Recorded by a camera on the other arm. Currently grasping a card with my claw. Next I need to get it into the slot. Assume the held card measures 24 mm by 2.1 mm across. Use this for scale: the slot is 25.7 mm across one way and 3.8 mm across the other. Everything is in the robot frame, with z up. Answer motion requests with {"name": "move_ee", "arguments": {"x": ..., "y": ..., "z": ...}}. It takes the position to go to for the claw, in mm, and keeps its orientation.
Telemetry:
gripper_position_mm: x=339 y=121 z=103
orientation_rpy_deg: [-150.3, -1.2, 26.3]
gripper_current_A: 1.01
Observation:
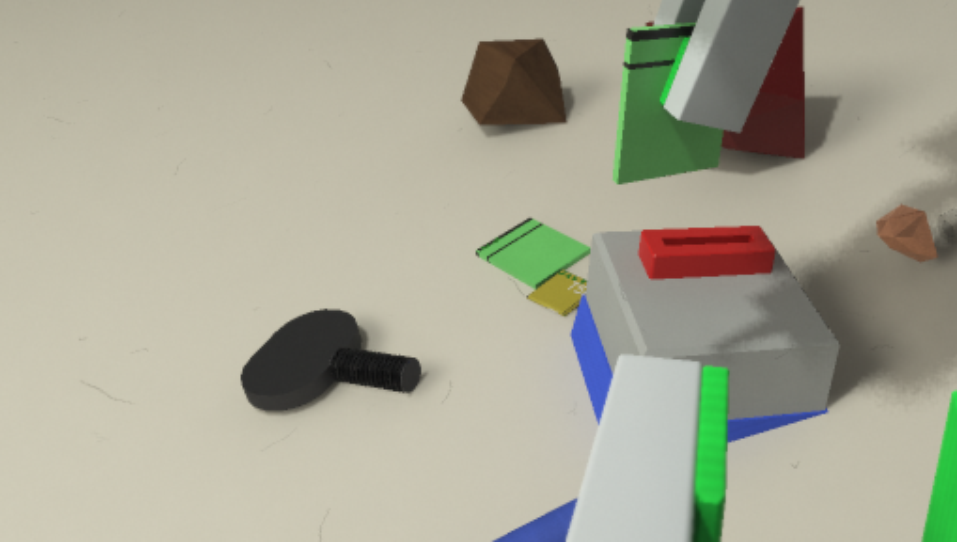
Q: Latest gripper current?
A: 1.01 A

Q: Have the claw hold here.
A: {"name": "move_ee", "arguments": {"x": 339, "y": 121, "z": 103}}
